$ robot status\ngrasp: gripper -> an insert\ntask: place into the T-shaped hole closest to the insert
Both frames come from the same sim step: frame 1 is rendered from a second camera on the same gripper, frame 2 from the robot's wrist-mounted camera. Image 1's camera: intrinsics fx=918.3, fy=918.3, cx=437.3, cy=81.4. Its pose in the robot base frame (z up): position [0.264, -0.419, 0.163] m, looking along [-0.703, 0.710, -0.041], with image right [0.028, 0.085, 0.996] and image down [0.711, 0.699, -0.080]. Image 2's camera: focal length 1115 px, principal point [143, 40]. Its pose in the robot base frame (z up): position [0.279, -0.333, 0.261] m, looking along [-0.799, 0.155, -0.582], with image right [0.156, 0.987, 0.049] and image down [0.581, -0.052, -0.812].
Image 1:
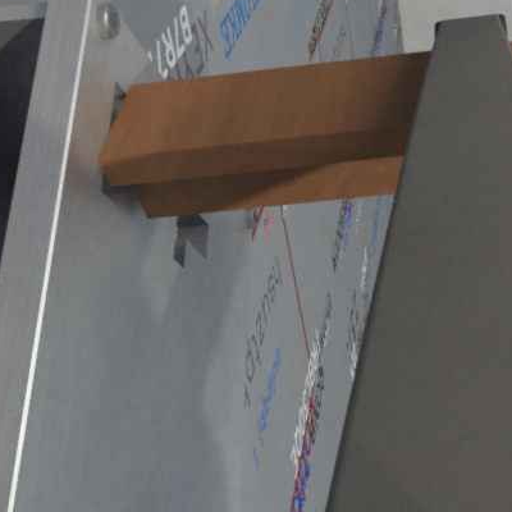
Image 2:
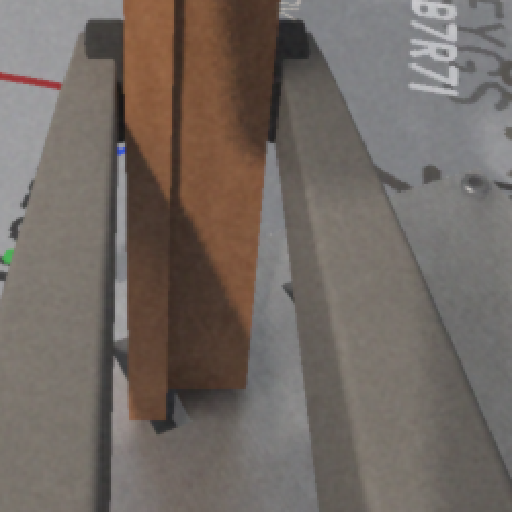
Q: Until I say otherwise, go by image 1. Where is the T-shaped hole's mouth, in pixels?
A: [131, 158]

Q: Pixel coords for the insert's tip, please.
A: [134, 163]

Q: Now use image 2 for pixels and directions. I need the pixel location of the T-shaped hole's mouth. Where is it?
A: [184, 368]

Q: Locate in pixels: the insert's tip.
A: [186, 370]

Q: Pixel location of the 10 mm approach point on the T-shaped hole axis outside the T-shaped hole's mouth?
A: [188, 330]

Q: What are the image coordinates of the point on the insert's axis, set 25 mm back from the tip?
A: [190, 272]

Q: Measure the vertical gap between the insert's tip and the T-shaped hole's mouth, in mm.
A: 0.8

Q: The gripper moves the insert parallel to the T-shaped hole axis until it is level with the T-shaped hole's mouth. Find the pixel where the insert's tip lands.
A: [186, 373]

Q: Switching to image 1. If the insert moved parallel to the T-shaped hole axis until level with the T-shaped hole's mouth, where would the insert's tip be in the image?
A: [130, 163]

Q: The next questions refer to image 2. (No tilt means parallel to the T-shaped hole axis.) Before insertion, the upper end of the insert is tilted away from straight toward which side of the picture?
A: Left

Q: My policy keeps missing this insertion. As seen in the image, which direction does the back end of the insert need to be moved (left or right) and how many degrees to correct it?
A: Right, 3 degrees

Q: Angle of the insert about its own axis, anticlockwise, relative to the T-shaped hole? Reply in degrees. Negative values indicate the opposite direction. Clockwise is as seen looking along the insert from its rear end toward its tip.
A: -25

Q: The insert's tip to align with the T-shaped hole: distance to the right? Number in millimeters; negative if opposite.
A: -0.5

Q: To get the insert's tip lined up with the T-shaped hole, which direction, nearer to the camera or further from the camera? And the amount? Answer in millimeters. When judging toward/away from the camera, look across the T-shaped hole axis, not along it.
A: 0.9 mm further

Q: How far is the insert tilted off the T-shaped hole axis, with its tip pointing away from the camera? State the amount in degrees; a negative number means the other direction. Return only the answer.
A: 1

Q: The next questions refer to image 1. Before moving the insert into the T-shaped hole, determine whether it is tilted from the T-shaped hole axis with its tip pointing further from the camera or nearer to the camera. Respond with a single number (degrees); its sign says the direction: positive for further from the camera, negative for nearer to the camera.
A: 2

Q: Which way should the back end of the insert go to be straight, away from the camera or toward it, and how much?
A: Away from the camera, 2 degrees.
